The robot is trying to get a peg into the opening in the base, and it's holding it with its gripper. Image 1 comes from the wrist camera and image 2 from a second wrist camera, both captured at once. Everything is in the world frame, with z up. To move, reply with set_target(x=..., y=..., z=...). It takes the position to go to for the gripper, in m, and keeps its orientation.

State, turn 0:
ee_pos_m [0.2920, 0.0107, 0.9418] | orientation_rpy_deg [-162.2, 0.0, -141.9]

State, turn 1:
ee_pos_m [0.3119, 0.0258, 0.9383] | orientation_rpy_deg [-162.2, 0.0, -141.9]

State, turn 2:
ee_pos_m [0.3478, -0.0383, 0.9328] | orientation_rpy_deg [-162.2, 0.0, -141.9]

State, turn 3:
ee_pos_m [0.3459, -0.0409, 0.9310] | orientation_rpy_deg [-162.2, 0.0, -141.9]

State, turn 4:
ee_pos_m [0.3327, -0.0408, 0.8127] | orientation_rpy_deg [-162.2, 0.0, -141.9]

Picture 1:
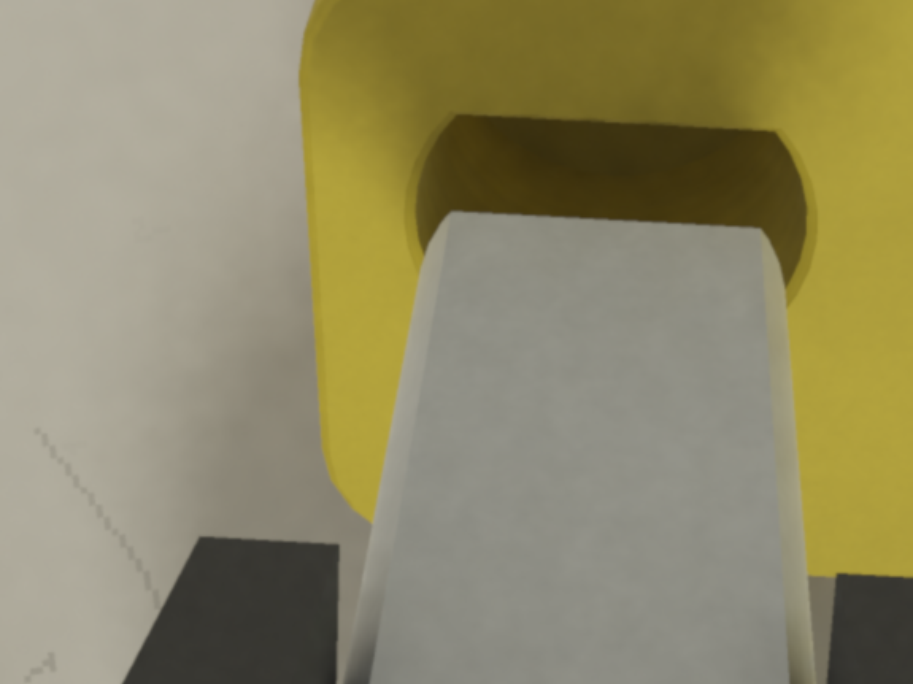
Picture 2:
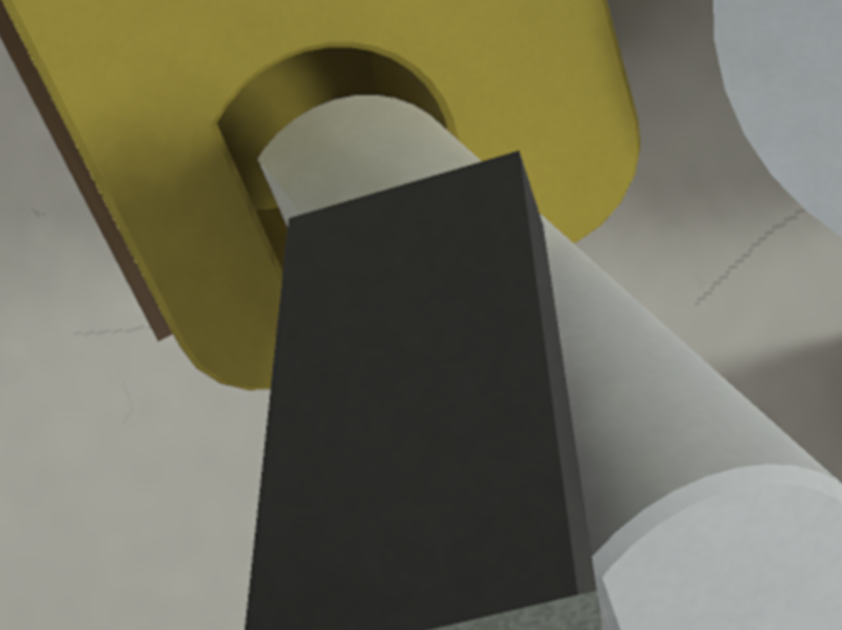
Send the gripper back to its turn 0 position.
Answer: set_target(x=0.2920, y=0.0107, z=0.9418)
